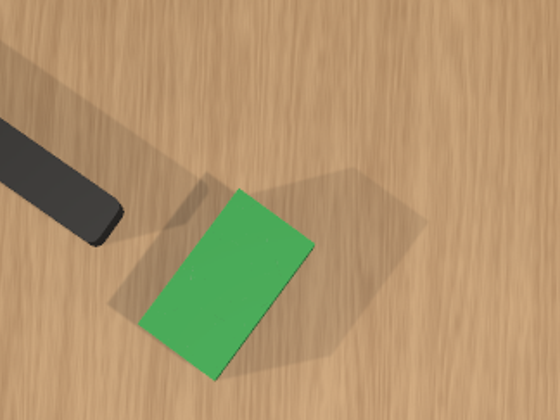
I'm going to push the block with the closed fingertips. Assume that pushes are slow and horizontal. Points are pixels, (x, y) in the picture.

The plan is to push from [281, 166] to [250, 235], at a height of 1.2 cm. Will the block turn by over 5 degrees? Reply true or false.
false
